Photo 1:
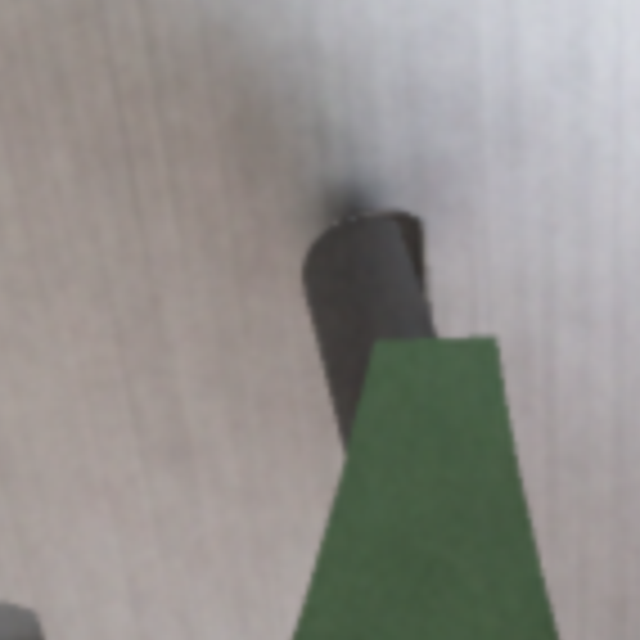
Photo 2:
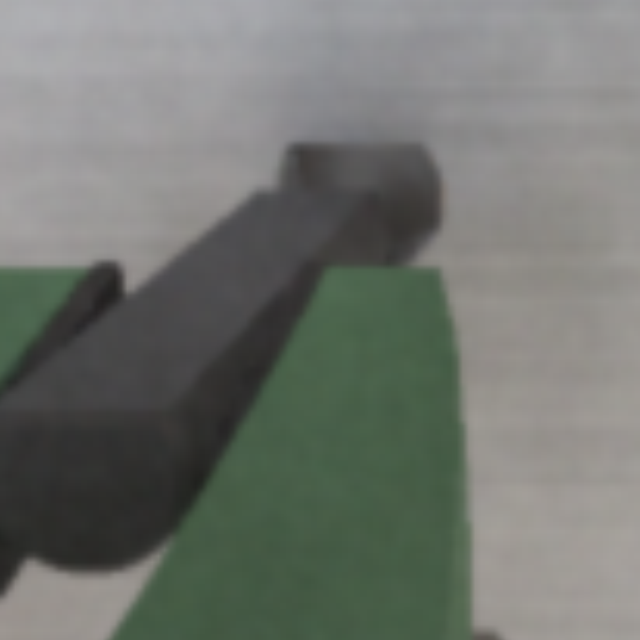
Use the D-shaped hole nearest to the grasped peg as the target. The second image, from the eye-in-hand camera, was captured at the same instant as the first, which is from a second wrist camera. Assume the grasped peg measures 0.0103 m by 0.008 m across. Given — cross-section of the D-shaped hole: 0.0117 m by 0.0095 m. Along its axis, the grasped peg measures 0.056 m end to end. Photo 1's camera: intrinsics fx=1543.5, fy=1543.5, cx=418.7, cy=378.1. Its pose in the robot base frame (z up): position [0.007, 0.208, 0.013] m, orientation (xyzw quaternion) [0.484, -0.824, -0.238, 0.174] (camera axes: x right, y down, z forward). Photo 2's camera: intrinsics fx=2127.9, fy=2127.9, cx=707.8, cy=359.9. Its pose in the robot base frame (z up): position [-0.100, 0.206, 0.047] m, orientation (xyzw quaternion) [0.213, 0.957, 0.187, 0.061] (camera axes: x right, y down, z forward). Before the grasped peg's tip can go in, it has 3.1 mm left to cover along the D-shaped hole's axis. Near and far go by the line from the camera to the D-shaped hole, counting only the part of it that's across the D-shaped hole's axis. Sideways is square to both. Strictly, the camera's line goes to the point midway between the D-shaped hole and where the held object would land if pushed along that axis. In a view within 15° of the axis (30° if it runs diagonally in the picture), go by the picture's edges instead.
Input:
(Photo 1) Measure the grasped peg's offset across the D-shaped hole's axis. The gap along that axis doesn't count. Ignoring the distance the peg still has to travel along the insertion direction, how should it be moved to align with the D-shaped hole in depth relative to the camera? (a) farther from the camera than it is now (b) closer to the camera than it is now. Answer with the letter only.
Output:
a

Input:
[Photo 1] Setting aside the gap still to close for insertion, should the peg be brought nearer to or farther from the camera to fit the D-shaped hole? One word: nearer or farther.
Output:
farther

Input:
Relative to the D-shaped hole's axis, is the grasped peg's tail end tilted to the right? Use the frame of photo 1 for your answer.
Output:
Yes

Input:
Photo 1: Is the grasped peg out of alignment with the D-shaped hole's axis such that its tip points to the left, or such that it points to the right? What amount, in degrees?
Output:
7.5 deg left

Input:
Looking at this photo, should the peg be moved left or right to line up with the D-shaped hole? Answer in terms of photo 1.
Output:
It should be moved right.
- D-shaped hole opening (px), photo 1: (382, 274)
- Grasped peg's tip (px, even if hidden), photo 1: (363, 268)
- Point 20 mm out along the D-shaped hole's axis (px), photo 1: (392, 411)
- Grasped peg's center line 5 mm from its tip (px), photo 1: (373, 300)
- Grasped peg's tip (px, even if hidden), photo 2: (319, 229)
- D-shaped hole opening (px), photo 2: (360, 195)
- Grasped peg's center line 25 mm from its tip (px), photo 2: (237, 312)
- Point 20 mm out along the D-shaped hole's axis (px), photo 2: (301, 293)
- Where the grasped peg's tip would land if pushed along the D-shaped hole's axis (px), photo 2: (328, 215)
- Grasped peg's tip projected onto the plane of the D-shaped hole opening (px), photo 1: (362, 249)

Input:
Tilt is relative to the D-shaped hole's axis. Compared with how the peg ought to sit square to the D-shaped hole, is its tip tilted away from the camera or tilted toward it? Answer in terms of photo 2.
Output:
Away from the camera

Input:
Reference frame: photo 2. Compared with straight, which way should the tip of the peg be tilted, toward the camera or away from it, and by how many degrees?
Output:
Toward the camera, 6.9°
